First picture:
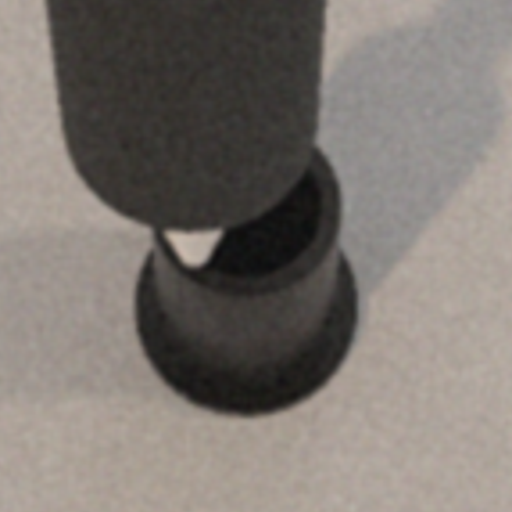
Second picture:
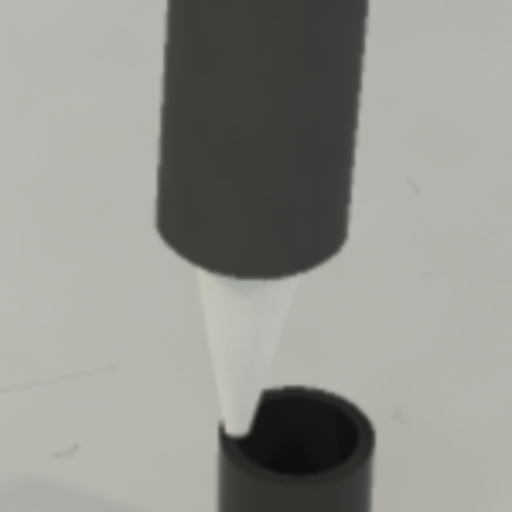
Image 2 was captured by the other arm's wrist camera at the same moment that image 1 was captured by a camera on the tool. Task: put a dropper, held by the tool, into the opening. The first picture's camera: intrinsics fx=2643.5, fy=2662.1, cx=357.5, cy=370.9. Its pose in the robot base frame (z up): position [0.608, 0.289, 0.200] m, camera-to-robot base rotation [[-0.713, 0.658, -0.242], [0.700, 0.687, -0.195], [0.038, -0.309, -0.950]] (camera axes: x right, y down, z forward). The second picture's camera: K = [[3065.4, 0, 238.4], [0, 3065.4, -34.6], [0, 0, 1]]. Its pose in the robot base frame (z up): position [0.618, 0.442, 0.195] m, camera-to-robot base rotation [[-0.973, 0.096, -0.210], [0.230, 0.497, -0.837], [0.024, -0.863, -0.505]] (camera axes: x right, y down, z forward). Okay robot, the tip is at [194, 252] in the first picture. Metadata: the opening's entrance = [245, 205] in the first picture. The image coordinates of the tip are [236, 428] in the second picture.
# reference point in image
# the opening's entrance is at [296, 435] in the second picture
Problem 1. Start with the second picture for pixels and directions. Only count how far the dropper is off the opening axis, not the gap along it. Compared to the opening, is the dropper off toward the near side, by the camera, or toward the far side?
Toward the near side, 2 mm.
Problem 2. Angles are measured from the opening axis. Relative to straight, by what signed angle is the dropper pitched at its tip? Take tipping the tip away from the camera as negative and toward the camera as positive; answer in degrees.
+3°
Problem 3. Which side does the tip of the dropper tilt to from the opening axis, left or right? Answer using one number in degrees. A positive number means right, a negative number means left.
-2
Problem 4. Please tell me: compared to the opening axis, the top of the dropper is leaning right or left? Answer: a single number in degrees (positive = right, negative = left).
2
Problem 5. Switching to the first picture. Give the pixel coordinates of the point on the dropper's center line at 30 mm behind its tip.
[188, 48]
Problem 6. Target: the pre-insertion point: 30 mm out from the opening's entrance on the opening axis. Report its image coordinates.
[244, 23]
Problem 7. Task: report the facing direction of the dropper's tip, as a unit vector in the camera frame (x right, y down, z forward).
[-0.05, 0.36, 0.93]
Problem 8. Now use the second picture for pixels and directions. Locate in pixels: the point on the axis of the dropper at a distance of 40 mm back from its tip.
[266, 27]
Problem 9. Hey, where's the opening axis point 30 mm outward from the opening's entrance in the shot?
[308, 151]
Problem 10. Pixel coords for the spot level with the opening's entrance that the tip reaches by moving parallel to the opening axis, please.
[236, 448]
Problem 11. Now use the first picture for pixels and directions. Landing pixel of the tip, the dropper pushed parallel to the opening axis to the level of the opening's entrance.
[195, 263]
